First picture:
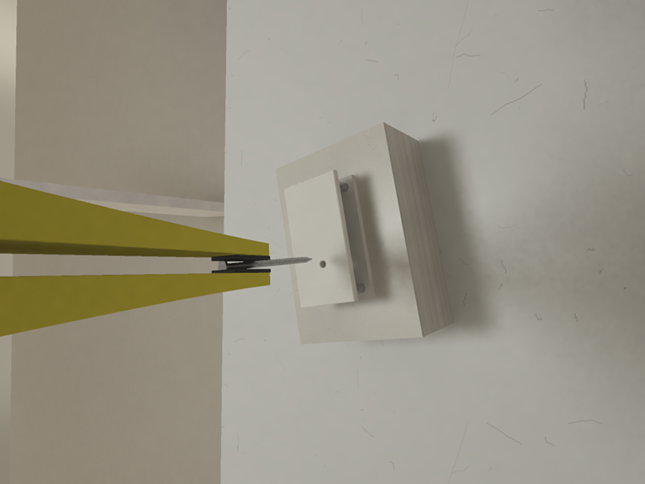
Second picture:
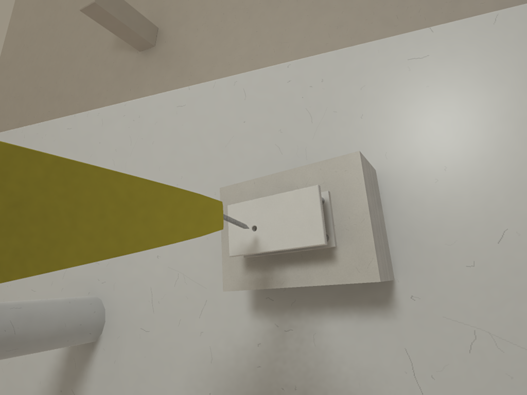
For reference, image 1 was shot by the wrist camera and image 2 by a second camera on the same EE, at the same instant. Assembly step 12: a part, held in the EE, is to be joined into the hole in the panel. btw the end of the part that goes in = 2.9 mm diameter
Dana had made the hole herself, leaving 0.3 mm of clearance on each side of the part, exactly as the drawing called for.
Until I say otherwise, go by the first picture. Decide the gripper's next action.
Swing the part's tail end 2 deg up in the image and 9 deg towards the camera, pivoting on its leading end. Shift the part 2.8 mm down in the image and 1.1 mm away from the camera. Then guide it straight in.
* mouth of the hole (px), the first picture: (322, 264)
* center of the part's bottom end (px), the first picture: (312, 259)
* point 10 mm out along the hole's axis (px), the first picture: (310, 264)
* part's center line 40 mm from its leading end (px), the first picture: (240, 265)
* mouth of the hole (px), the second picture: (254, 228)
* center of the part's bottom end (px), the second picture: (249, 228)
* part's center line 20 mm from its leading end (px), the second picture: (228, 218)
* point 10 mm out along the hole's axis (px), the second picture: (245, 226)
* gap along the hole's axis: 9.7 mm
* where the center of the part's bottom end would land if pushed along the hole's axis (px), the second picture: (257, 230)
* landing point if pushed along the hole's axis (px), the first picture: (324, 258)
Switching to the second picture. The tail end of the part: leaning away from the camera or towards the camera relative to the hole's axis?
away
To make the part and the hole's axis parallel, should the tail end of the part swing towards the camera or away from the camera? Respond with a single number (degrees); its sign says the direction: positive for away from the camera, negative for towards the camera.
-4
